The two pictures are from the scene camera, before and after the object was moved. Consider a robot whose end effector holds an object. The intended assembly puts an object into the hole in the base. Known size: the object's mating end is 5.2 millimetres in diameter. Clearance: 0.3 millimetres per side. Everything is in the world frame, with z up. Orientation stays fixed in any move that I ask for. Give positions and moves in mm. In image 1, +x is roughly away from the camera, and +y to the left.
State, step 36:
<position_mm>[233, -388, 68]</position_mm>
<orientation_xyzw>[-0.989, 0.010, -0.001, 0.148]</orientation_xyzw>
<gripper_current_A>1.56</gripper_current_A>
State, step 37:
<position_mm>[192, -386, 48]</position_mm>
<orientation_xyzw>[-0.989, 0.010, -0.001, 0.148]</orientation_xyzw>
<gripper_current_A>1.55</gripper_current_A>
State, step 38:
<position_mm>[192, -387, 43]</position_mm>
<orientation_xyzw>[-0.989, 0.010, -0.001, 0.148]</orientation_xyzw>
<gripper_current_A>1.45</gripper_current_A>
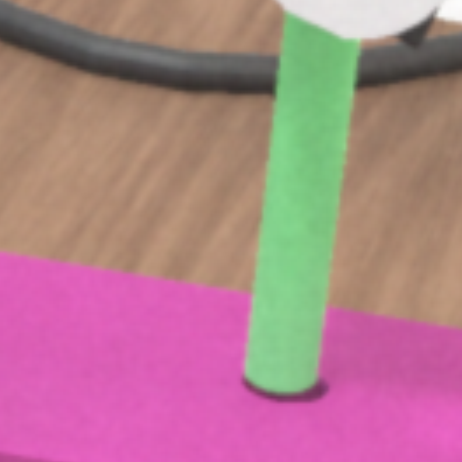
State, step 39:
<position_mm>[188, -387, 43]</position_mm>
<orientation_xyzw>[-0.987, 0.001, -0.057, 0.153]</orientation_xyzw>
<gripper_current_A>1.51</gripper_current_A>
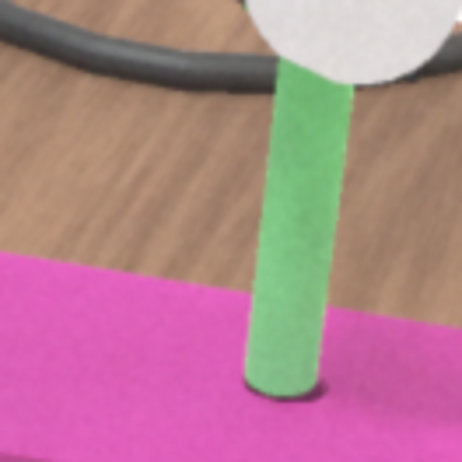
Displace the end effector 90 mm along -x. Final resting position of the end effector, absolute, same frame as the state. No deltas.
[98, -387, 43]
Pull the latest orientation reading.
[-0.987, 0.001, -0.057, 0.153]
